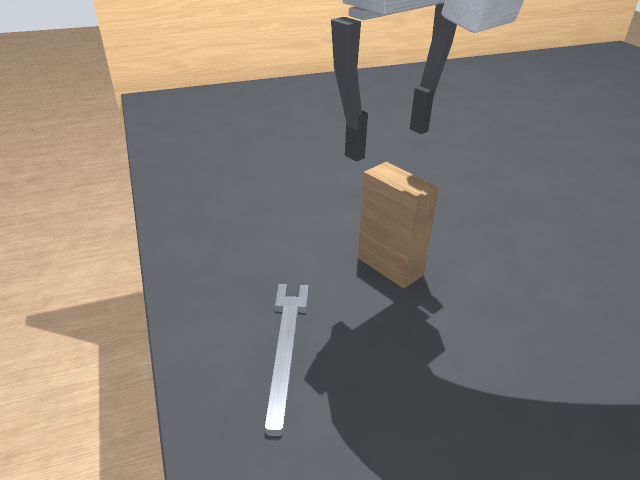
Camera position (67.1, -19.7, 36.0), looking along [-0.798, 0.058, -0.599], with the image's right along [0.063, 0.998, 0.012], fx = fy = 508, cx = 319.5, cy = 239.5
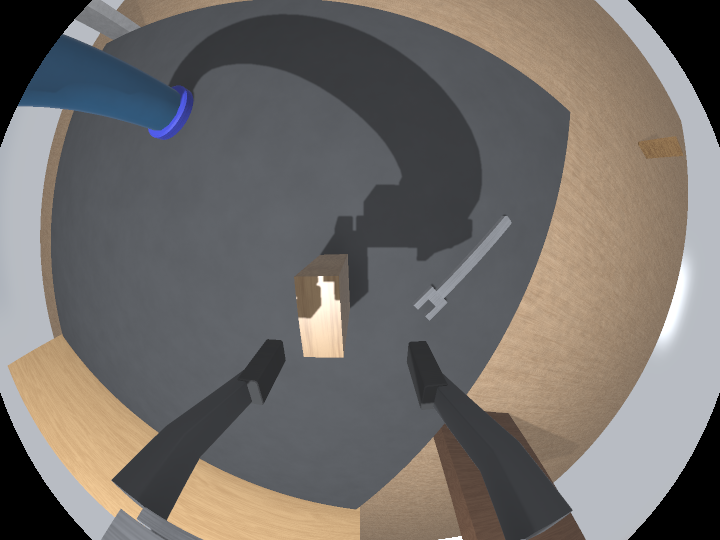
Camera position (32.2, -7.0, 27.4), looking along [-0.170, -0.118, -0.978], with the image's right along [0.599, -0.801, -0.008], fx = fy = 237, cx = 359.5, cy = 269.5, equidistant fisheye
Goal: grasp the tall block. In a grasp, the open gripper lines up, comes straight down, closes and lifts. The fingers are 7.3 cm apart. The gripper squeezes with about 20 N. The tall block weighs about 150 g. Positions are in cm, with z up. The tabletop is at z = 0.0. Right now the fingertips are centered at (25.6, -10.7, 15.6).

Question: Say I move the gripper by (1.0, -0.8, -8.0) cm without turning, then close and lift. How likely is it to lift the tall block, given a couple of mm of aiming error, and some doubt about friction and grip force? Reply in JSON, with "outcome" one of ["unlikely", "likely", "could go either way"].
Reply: {"outcome": "unlikely"}
